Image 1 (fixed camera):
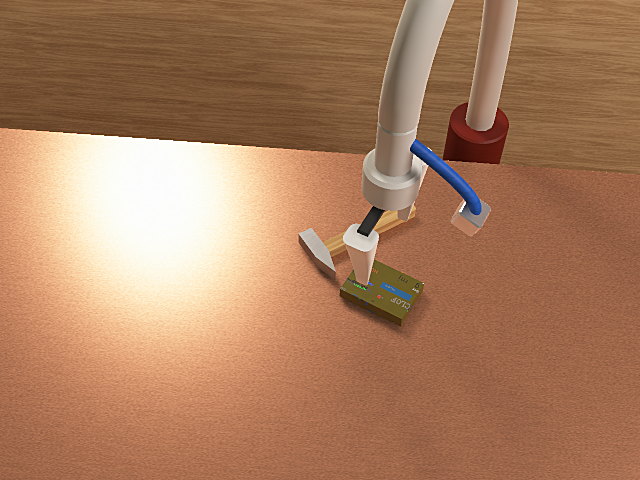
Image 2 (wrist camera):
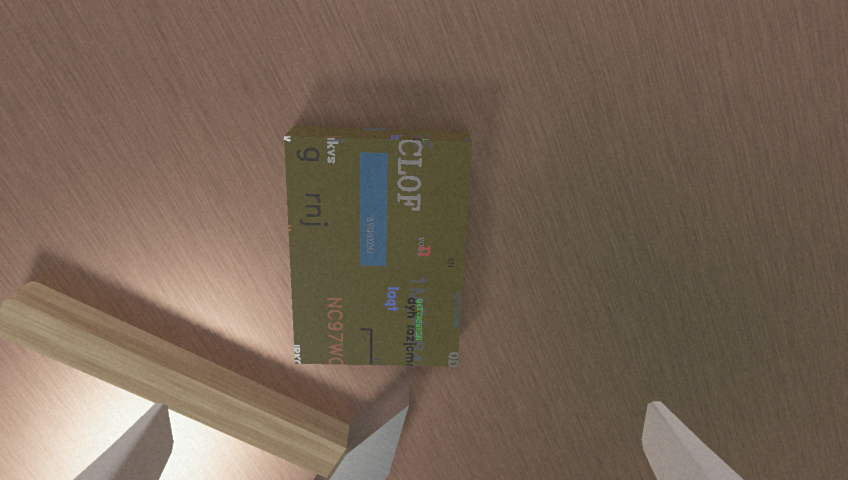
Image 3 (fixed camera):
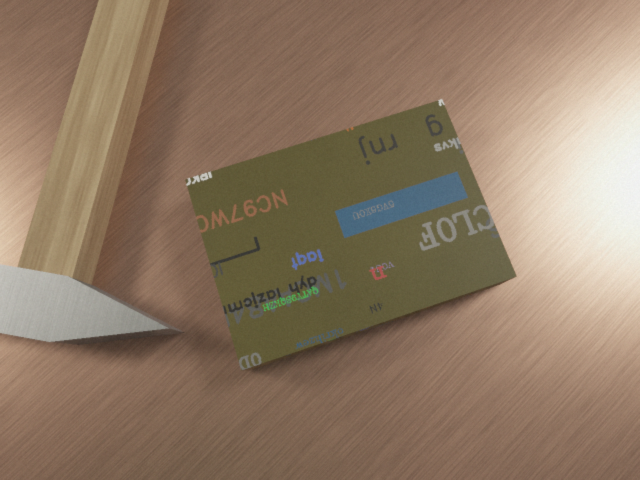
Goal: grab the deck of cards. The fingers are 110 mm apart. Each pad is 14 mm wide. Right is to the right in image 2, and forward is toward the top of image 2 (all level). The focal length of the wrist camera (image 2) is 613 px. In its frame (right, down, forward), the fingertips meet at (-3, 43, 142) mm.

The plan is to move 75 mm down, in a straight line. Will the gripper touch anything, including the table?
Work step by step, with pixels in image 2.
Path of the gripper's tip: (409, 423) to (410, 283)
Height above the table: 112 mm to 37 mm
Nothing is in the way.
Answer: No

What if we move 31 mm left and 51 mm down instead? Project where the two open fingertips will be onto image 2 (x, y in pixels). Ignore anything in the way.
(128, 318) and (486, 317)

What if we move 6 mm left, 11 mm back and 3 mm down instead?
(158, 453) and (610, 451)

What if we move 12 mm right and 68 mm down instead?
(281, 292) and (608, 292)

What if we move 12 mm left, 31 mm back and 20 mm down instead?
(169, 469) and (562, 466)

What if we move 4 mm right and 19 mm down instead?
(211, 376) and (631, 374)
